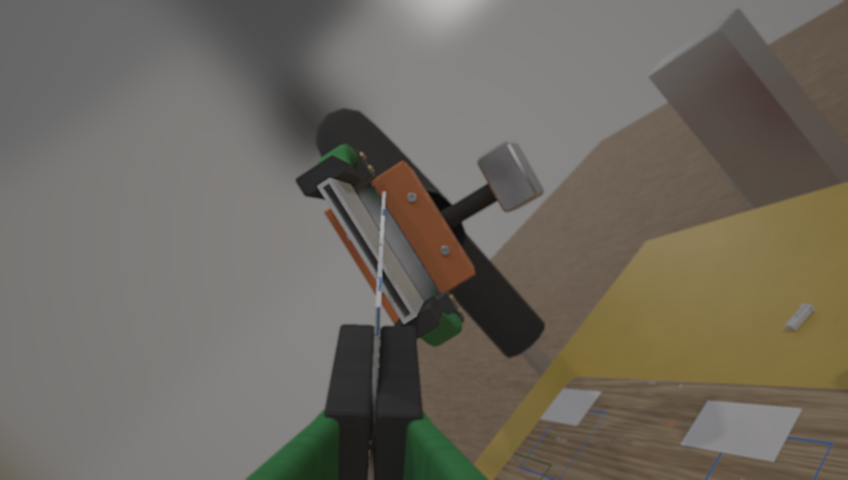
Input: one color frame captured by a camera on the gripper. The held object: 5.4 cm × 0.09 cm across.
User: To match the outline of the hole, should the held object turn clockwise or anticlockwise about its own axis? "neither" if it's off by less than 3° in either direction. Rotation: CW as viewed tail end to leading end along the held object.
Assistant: Anticlockwise
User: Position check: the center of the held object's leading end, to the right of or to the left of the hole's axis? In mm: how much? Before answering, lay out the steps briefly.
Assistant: Leading end at [380, 269], hole at [366, 250]
Gap along the axis ≈ 12.7 mm
Pushed straight in, it lands at [386, 266]
Its miss has a component of 19.2 px to the right
Scale that way ≈ 2.75 px/mm
Offset = 19.2 / 2.75 = 7.0 mm
Answer: Right, 7.0 mm
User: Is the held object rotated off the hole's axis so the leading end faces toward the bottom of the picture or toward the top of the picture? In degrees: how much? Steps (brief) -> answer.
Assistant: Leading end at [380, 269]
50 mm back along its center line: [377, 342]
If it were straight, that would be at [350, 286]
The difference has a component of 57.1 px toward the bottom of the picture
At about 3.97 px/mm, that's 57.1 / 3.97 = 14.4 mm
Its tail end leans asin(14.4 / 50) = 17° that way, so its leading end points toward the top of the picture
Answer: Up, 17°
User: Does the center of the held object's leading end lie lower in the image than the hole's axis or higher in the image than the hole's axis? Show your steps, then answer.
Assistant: Leading end at [380, 269], hole at [366, 250]
Gap along the axis ≈ 12.7 mm
Pushed straight in, it lands at [386, 266]
Its miss has a component of 15.2 px toward the bottom of the picture
Scale that way ≈ 2.77 px/mm
Offset = 15.2 / 2.77 = 5.5 mm
Answer: Lower
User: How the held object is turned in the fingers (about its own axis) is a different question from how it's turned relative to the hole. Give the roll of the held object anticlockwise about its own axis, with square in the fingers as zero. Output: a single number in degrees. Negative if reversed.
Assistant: 0
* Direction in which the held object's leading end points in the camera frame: [-0.05, -0.32, 0.95]
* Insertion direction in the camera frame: [0.07, -0.03, 1.00]
